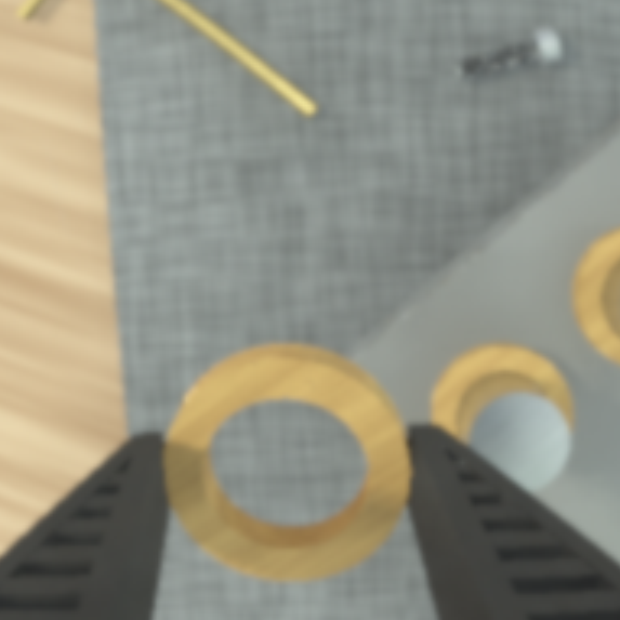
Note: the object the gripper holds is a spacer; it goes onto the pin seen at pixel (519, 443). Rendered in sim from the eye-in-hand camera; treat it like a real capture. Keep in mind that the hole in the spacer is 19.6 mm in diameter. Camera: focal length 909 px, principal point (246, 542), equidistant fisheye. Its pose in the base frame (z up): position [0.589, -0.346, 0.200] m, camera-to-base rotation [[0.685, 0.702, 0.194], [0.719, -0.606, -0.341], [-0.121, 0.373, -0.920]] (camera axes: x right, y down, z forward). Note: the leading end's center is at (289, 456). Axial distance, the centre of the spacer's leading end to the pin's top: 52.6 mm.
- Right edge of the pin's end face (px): (569, 446)
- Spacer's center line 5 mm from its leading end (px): (285, 474)
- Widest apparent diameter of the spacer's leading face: 236 px
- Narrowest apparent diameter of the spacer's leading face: 213 px
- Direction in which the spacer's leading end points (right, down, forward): [0.12, -0.50, 0.86]
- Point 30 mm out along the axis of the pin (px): (550, 498)
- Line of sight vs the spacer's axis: 25°
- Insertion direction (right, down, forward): [0.12, -0.37, 0.92]
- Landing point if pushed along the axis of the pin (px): (312, 372)
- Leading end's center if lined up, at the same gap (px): (583, 556)
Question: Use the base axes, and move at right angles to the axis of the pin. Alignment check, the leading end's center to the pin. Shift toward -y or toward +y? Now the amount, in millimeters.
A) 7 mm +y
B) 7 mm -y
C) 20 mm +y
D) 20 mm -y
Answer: C
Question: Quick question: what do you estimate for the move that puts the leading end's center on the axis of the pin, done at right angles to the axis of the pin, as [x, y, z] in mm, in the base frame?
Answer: [34.5, 19.7, 0.0]
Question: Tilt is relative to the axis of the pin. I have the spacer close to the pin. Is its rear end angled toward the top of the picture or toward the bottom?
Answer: Bottom
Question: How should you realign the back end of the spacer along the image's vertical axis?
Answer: Tilt it up
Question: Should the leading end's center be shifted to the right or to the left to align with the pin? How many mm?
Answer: Right, 38 mm
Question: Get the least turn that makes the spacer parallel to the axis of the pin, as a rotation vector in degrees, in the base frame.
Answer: [-6, -6, 0]
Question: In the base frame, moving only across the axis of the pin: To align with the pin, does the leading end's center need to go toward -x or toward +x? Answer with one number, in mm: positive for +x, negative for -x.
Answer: 35
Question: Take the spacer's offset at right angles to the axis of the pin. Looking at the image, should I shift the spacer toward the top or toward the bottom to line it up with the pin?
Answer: Shift it toward the bottom of the image.
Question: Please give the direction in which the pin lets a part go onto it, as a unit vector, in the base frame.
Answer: [0.00, 0.00, -1.00]
